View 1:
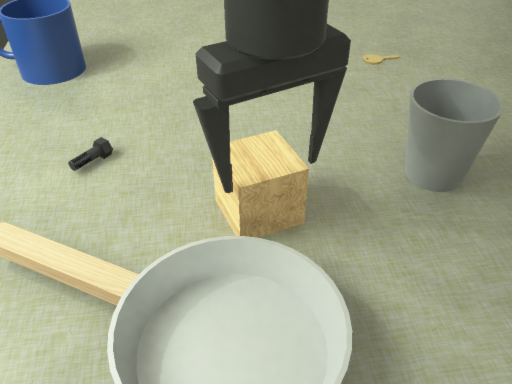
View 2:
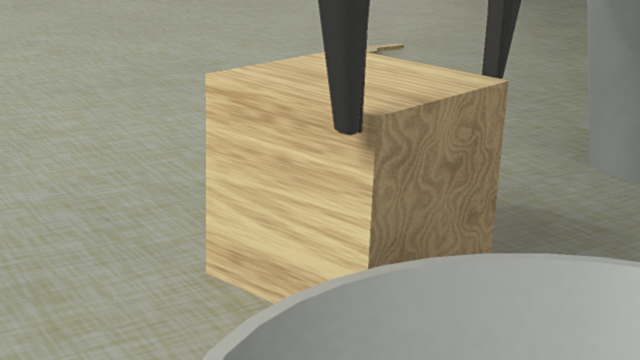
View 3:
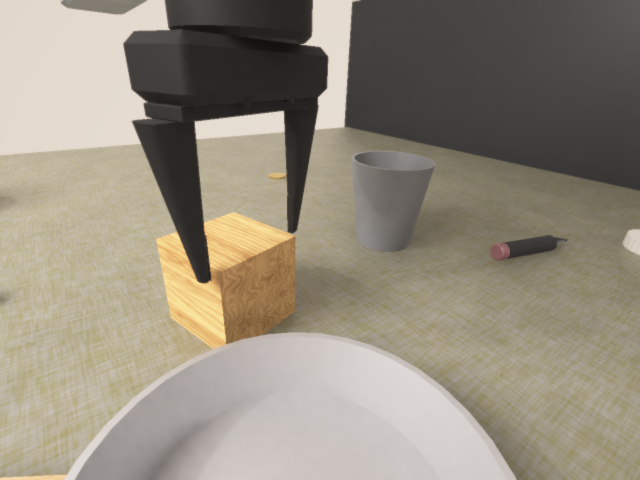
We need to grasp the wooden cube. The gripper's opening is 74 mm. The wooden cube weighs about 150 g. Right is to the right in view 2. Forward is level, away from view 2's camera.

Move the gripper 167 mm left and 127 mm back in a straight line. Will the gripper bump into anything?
Yes
